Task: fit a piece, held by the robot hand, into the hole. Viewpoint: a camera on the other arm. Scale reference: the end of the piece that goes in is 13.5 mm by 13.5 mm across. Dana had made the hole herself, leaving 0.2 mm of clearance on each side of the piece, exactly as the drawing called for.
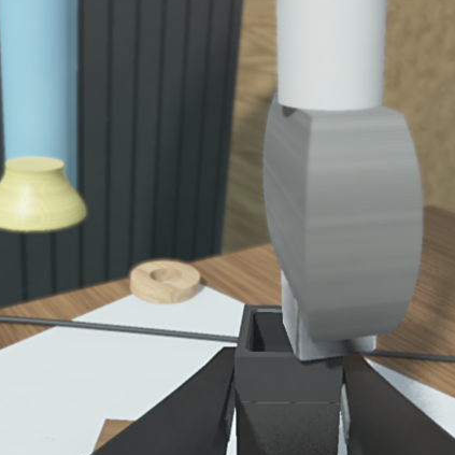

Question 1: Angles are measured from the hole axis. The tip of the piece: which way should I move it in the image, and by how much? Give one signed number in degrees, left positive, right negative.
2°

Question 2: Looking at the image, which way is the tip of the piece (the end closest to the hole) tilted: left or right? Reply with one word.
right

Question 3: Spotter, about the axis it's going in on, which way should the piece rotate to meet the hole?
Clockwise

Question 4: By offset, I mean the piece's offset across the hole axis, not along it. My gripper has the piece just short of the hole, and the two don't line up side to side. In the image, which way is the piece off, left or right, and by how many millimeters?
Right, 7 mm

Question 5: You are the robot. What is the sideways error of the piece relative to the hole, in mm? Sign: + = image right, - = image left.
+7 mm

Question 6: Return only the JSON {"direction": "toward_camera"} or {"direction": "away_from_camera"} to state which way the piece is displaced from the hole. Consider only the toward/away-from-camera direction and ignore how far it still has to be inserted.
{"direction": "toward_camera"}
